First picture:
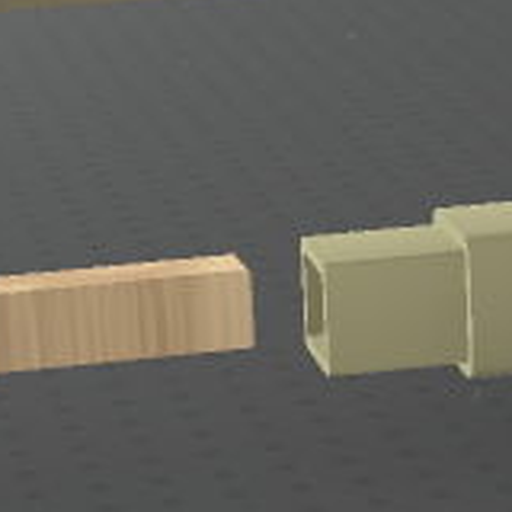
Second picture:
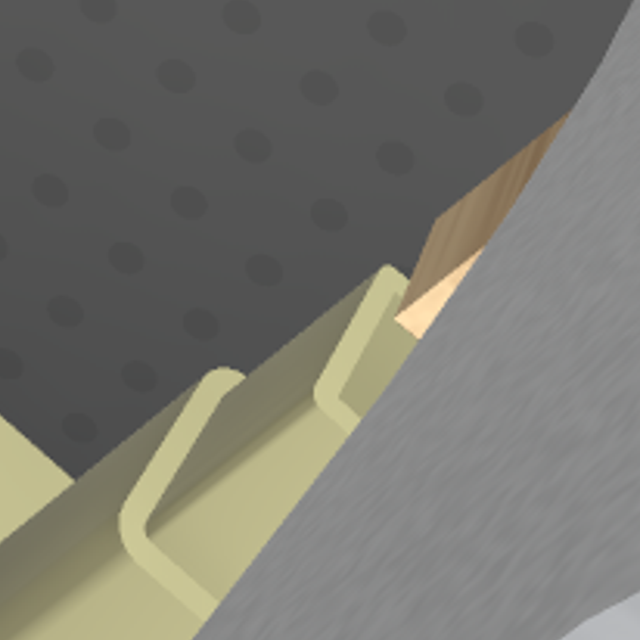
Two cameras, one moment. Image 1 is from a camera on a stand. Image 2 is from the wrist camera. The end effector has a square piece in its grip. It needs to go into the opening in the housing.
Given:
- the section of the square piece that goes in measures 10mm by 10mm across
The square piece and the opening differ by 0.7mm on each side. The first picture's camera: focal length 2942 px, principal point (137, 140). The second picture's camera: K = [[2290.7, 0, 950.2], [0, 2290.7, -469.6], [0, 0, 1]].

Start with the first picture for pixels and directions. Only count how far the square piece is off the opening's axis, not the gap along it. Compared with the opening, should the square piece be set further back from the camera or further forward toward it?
Further back
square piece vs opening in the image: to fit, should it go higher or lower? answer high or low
low
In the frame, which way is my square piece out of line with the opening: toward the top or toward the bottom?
top
